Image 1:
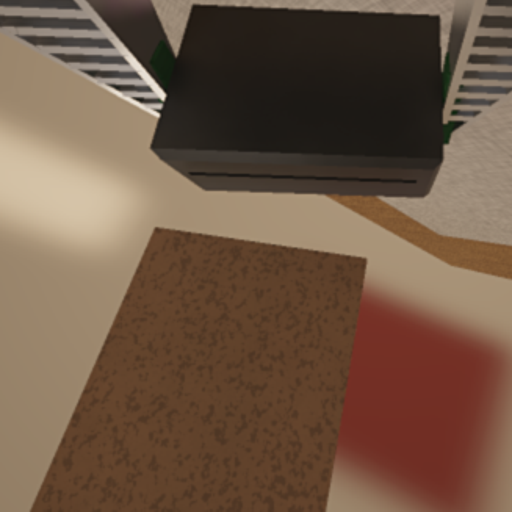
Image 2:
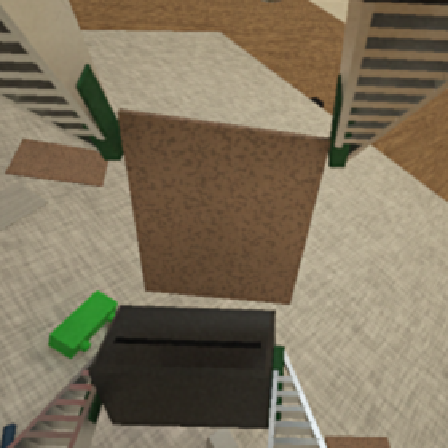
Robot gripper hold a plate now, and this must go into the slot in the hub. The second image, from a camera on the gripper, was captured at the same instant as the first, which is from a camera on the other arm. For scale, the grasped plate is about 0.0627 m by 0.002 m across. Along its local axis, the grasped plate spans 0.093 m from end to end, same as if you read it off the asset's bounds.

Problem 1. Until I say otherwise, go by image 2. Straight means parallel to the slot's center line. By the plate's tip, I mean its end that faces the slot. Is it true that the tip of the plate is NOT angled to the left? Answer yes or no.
no
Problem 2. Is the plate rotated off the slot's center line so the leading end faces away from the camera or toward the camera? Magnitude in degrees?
Away, 7°
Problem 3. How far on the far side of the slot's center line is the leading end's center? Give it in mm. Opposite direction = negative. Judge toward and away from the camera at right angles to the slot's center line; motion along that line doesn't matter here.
7.1
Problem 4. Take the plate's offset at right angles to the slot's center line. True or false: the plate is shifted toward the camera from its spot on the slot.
False
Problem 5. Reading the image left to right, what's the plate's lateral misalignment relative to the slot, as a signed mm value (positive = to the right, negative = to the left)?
+15.8 mm
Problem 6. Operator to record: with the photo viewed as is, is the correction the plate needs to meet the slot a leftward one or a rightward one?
Leftward
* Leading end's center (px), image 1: (260, 243)
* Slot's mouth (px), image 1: (303, 177)
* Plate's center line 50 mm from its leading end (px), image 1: (195, 459)
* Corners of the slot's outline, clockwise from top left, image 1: (186, 171), (416, 180), (416, 183), (191, 175)
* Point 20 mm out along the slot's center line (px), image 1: (294, 251)
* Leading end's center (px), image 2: (219, 296)
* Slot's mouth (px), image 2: (188, 342)
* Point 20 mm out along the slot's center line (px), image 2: (182, 314)
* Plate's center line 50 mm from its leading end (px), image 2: (223, 221)
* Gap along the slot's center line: 16.4 mm
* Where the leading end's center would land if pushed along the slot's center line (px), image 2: (222, 319)
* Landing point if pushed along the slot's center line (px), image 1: (269, 188)
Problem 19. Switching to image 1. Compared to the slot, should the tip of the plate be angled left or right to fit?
Left.
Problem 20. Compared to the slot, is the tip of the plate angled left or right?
Right.
